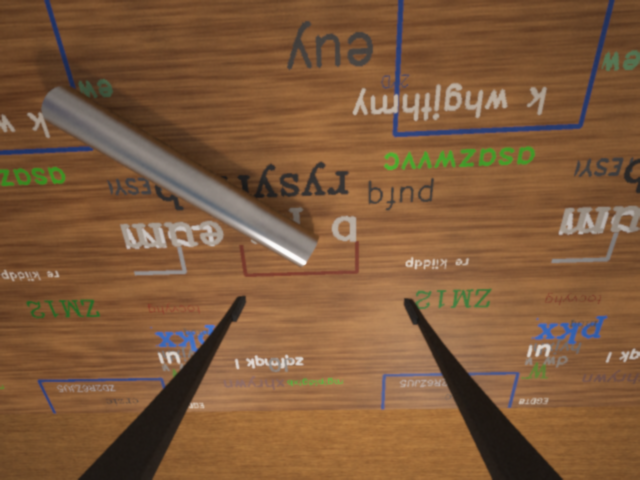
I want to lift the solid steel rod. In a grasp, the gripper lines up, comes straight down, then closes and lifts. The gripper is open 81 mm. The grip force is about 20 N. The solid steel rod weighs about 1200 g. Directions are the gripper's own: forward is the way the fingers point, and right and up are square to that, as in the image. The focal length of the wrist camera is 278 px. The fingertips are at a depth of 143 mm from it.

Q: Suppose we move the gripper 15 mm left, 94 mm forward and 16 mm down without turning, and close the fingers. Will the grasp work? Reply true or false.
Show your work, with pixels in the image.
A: Open fingertips: (260, 255) and (355, 256)
Their height above the table: 14 mm
Way in: clear.
The fingers overlap it by 16 mm from their tips.
They only catch its edge, so the first finger pushes it aside.
Answer: false
